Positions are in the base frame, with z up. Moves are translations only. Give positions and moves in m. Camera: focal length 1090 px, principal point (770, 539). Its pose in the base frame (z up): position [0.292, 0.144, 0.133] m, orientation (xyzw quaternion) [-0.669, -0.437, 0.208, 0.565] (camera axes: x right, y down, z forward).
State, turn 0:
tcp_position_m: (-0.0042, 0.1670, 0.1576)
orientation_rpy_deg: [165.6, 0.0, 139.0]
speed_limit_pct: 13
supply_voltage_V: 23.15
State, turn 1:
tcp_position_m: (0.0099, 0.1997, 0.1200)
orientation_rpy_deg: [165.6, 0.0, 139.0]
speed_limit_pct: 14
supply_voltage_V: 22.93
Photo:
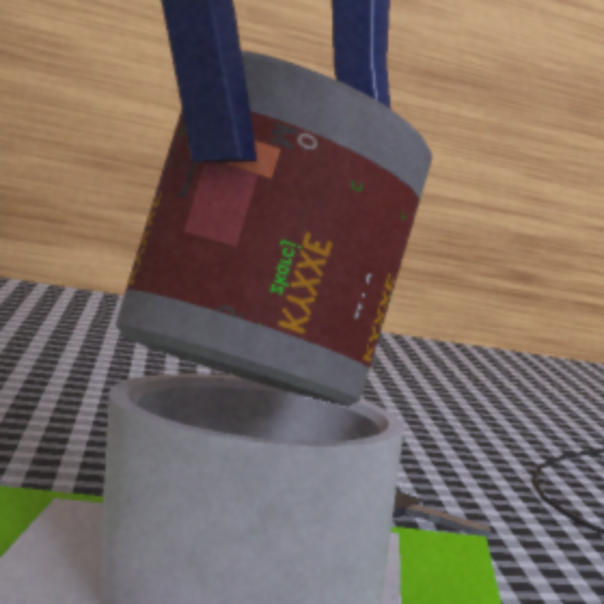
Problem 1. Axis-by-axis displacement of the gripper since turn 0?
(0.0141, 0.0327, -0.0376)
